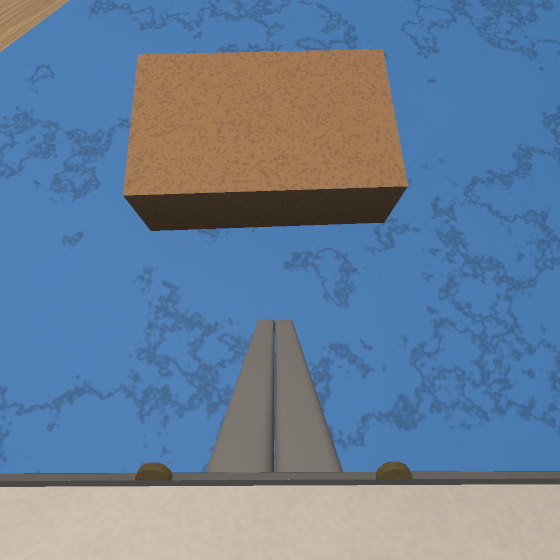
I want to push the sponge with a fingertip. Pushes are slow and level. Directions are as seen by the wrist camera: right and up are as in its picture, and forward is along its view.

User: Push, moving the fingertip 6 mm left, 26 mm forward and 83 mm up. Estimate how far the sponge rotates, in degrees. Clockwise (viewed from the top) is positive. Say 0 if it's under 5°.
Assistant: 0

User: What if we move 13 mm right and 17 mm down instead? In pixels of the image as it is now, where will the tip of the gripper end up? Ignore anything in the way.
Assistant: (313, 385)

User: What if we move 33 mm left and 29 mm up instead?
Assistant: (180, 253)
